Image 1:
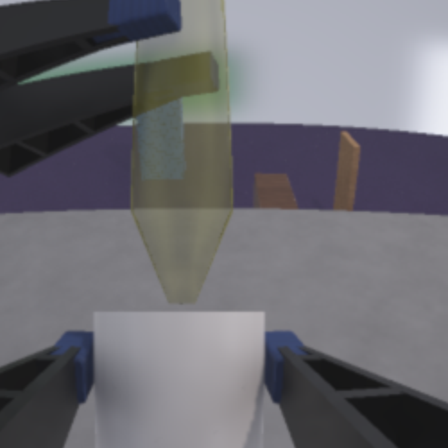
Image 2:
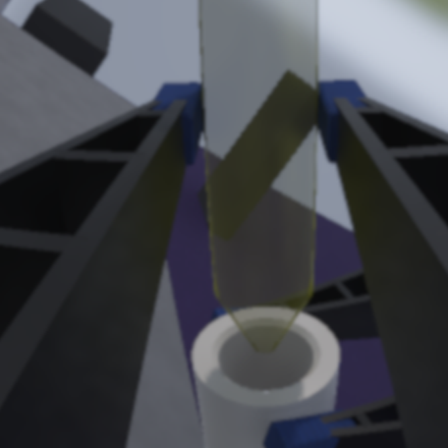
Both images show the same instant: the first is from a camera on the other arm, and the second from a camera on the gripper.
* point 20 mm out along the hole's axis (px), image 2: (265, 306)
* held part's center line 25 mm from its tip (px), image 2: (263, 286)
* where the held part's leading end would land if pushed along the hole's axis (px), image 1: (182, 312)
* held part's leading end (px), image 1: (181, 303)
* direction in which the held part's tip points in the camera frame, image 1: [0.00, 1.00, -0.06]
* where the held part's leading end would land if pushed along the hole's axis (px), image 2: (264, 350)
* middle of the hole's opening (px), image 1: (179, 312)
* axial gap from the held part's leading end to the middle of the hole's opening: 2.3 mm
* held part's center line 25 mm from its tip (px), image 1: (181, 212)
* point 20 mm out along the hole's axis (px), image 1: (179, 238)
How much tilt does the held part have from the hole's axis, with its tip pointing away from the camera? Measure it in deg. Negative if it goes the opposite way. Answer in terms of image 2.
0
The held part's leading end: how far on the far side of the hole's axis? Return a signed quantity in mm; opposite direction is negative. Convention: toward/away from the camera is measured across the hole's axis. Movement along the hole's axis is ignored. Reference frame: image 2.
+0.7
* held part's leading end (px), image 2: (264, 345)
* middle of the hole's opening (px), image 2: (265, 352)
